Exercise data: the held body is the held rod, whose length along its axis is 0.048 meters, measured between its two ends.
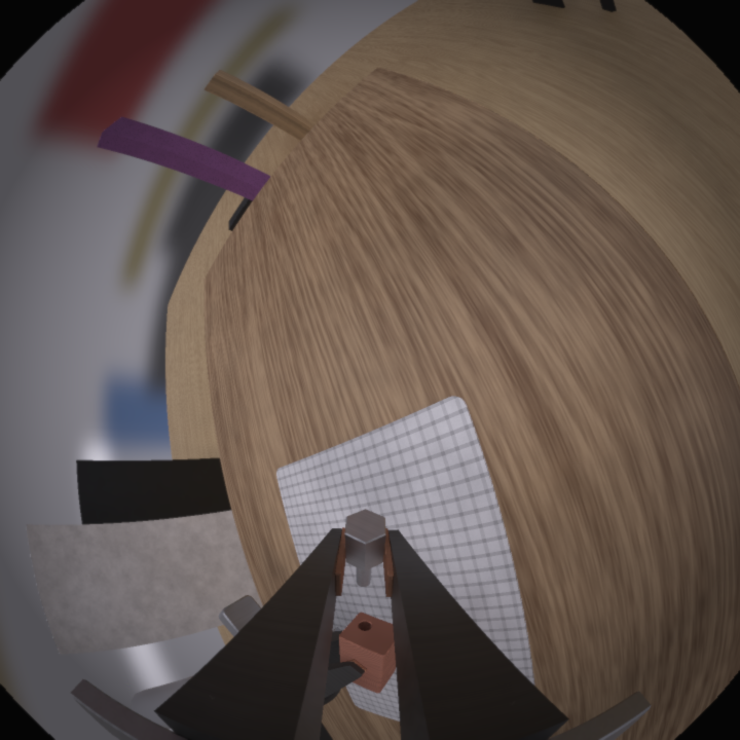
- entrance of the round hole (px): (364, 625)
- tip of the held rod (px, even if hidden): (363, 581)
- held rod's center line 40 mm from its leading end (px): (365, 536)
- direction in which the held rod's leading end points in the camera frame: [-0.02, 0.91, 0.42]
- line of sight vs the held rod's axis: 27°
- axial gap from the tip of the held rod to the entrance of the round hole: 37.0 mm
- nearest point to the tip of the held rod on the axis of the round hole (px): (366, 581)
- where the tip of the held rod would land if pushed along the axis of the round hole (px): (362, 625)
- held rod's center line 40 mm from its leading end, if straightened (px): (365, 514)
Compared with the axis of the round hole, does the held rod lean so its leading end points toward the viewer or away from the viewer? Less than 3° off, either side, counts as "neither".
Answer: away
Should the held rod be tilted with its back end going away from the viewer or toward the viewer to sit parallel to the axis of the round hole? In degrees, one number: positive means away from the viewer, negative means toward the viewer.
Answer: 19
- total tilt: 19°
